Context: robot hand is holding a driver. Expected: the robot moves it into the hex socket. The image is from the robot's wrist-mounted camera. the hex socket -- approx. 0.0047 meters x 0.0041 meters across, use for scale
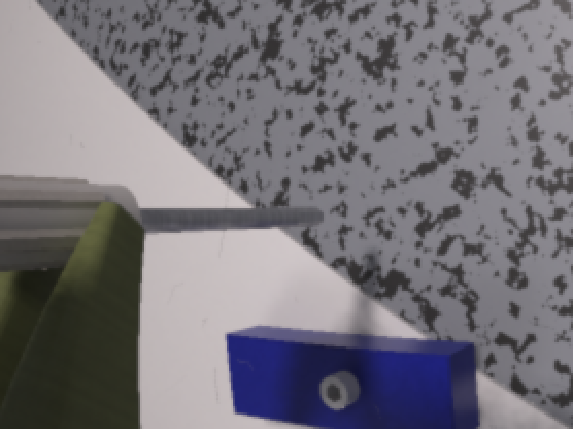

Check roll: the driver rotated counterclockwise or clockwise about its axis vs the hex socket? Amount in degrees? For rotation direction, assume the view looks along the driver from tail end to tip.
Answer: Can't tell exactly from this view: probably between 15 deg clockwise and 21 deg counterclockwise. I'd look again from closer, or from another side.

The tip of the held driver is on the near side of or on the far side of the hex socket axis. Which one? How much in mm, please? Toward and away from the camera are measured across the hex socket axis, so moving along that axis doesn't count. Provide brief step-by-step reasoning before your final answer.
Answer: Tip at [317, 216], hex socket at [333, 393]
Gap along the axis ≈ 3.7 mm
Pushed straight in, it lands at [326, 216]
Its miss has a component of 36.2 px to the near side
Scale that way ≈ 3.34 px/mm
Offset = 36.2 / 3.34 = 10.8 mm
Answer: 10.8 mm to the near side

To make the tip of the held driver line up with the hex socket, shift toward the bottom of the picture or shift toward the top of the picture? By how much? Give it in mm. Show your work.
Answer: Tip at [317, 216], hex socket at [333, 393]
Gap along the axis ≈ 3.7 mm
Pushed straight in, it lands at [326, 216]
Its miss has a component of 173.9 px toward the top of the picture
Scale that way ≈ 4.32 px/mm
Offset = 173.9 / 4.32 = 40.3 mm
Answer: 40.3 mm down
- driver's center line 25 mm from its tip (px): [250, 218]
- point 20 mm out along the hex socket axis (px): [286, 415]
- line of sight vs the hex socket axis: 37 deg
